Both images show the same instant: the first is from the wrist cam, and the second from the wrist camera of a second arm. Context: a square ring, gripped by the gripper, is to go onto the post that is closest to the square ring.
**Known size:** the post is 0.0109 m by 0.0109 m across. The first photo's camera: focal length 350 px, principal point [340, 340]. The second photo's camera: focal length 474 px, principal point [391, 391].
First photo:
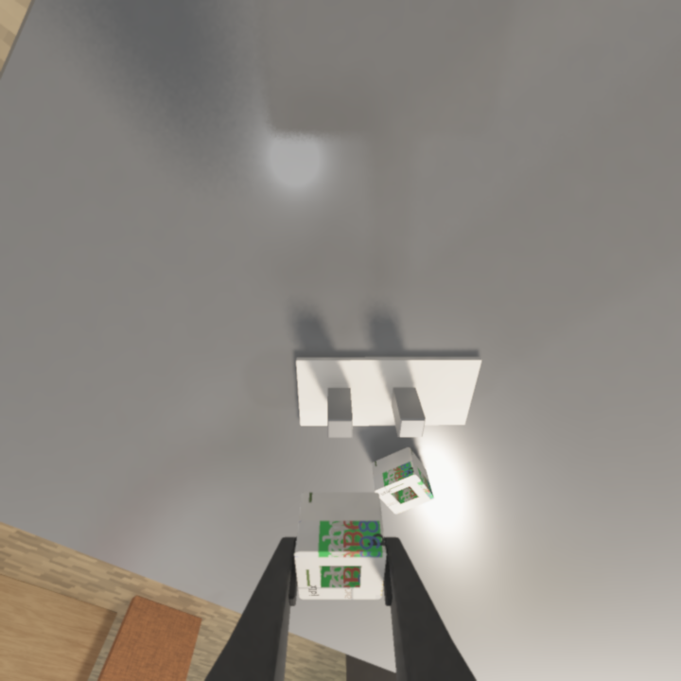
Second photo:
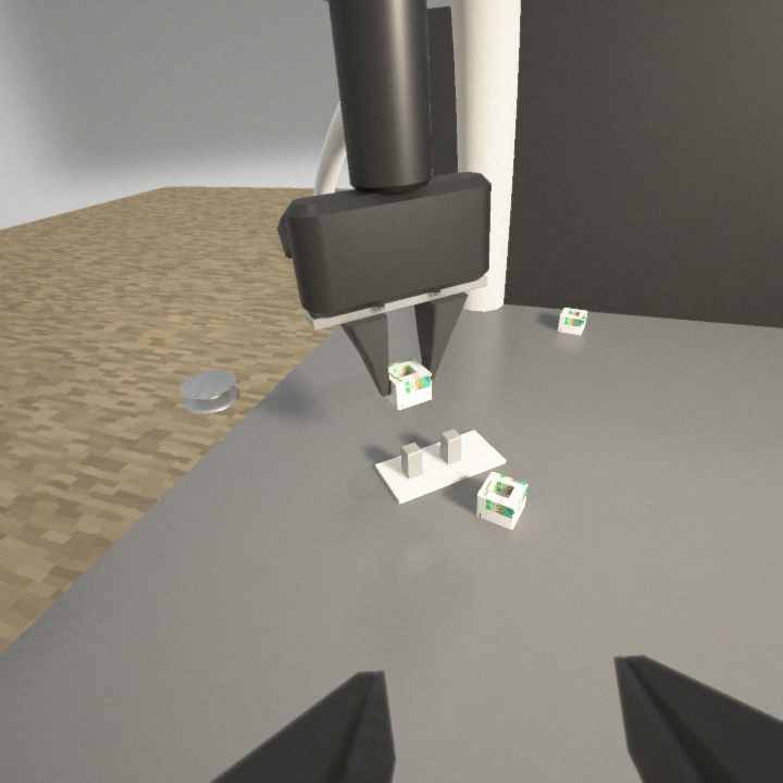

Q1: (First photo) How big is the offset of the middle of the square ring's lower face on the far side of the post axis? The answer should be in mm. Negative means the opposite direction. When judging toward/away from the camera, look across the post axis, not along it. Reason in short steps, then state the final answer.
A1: The first photo: leading end at [340, 516], post at [339, 429]
The second photo: leading end at [406, 396], post at [411, 448]
Let g be the gap along the axis, d the offset away from the first photo's camera, and s the offset to the right in the first photo
s ≈ -0.6 mm
In the first photo it looks 27.0 mm out along the axis: 0.71 g + 0.7 d = 27.0
In the second photo it looks 32.8 mm out along the axis: 0.77 g - 0.57 d + 0.29 s = 32.8
Solving: g = 40.8 mm, d = -2.8 mm
Answer: -2.8
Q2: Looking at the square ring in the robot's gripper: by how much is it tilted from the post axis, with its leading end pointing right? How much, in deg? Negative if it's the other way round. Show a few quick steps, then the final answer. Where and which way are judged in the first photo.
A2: Leading end at [340, 516]
10 mm back along its center line: [340, 547]
If it were straight, that would be at [341, 547]
The difference has a component of 0.7 px left
At about 3.36 px/mm, that's 0.7 / 3.36 = 0.2 mm
Its rear end leans asin(0.2 / 10) = 1° that way, so its leading end points right
Answer: 1
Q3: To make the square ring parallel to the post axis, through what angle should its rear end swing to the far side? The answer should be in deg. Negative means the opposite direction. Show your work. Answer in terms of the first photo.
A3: If it were straight, the square ring would be seen about 58° from end-on
It's seen about 56° from end-on
Its rear end leans 58 - 56 = 2° to the near side, so its leading end points to the far side
Answer: 2
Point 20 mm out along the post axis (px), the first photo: [340, 468]
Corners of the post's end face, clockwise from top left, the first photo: [328, 421], [351, 421], [350, 437], [328, 437]
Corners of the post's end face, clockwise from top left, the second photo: [401, 446], [414, 442], [420, 450], [408, 454]
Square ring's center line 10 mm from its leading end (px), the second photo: [405, 382]
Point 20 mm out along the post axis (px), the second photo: [410, 424]
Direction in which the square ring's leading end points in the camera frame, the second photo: [0.08, 0.85, 0.52]
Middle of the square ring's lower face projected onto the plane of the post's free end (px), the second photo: [408, 446]
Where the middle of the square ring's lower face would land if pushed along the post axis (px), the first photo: [338, 424]
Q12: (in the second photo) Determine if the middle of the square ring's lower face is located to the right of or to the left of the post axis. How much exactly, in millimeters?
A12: 1.8 mm left
